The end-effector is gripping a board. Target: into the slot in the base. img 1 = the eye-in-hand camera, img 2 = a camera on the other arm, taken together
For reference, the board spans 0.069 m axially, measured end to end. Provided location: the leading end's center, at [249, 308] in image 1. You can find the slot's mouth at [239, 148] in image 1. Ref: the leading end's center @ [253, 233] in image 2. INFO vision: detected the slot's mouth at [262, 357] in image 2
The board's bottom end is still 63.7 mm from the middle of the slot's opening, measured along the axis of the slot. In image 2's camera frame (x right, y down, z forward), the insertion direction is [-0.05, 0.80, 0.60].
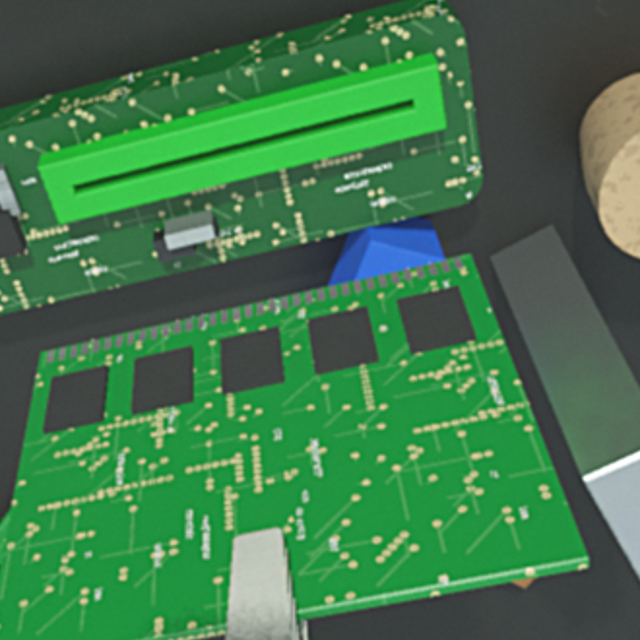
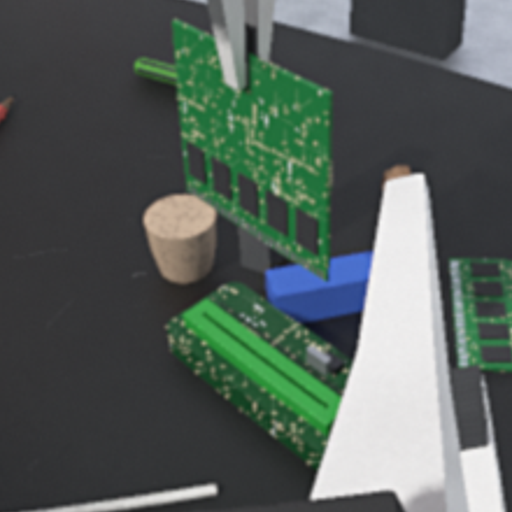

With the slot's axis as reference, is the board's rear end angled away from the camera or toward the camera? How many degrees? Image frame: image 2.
Away, 0.3°
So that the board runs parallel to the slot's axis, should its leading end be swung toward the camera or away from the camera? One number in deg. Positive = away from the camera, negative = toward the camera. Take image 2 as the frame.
0.3
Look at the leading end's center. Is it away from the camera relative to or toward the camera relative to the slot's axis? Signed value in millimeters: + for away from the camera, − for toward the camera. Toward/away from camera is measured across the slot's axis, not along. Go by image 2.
-0.2
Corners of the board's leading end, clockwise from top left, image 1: [49, 349], [460, 255], [461, 263], [52, 357]
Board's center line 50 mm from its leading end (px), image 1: [264, 510]
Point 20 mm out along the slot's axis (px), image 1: [243, 190]
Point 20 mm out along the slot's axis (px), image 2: [259, 321]
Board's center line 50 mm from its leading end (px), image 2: [247, 108]
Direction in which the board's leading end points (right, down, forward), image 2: [-0.05, 0.80, 0.59]
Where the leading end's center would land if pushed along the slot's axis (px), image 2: [262, 357]
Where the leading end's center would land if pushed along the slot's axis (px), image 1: [238, 149]
